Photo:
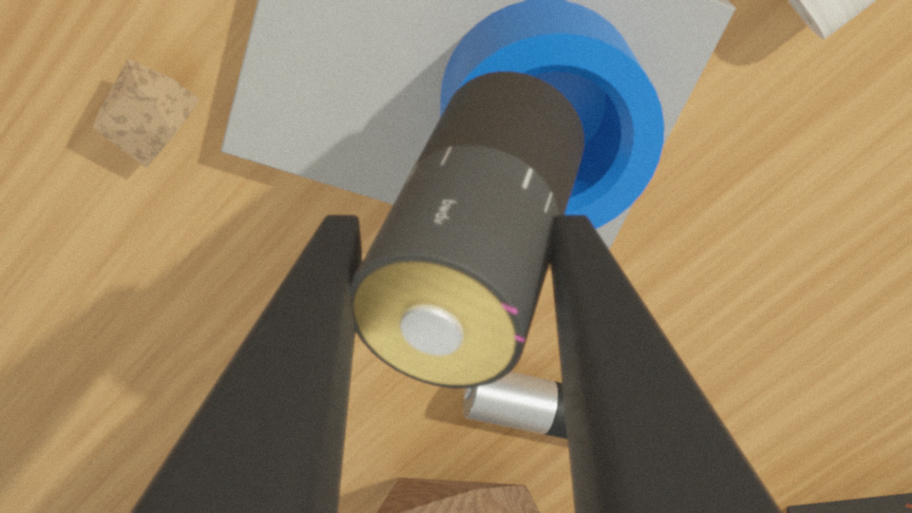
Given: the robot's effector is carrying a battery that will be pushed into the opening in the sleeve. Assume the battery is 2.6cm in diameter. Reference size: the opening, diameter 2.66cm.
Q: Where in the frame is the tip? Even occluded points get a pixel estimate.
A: [513, 134]
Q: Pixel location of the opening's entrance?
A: [552, 143]
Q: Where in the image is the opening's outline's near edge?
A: [537, 78]
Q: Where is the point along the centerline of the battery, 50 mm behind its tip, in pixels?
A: [432, 327]
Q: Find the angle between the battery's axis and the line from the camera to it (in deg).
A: 35.0°
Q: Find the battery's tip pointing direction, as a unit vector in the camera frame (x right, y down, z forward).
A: [0.27, -0.64, 0.72]
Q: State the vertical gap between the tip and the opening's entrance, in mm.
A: 5.5 mm
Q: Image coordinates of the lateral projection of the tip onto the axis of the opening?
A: [556, 155]
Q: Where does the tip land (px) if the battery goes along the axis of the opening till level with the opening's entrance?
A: [510, 123]
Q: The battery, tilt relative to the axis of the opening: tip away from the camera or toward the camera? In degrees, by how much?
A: toward, 5.4°
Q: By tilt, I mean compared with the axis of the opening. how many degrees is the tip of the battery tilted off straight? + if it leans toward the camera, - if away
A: +5.4°
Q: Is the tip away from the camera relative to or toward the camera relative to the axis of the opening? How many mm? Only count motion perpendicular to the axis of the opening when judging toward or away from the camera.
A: toward, 6.2 mm
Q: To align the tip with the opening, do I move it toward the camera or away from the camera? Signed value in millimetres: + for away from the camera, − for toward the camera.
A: +6.2
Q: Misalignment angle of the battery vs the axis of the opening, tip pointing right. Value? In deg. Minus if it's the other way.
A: +19.2
